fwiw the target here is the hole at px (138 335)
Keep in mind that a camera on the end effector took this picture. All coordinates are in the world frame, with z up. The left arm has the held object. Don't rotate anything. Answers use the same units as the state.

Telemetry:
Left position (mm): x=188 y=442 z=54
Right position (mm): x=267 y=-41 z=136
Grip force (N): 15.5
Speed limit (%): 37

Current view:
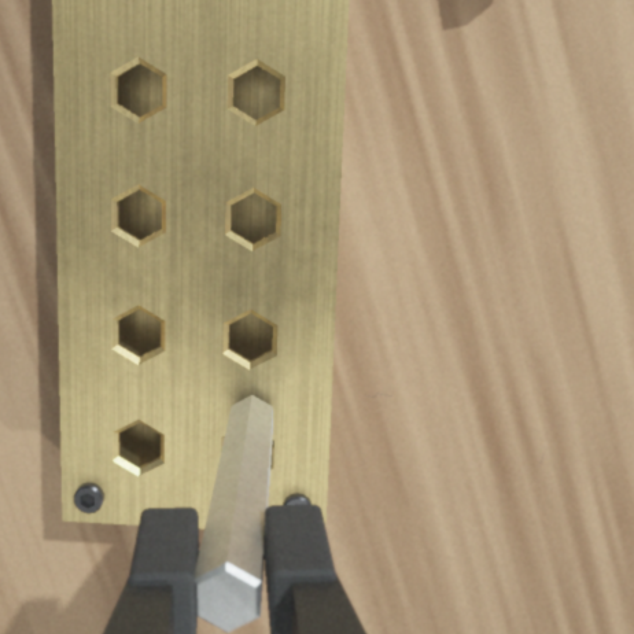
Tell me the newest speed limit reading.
37%

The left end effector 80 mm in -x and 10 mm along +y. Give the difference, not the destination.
x=-80 y=10 z=0
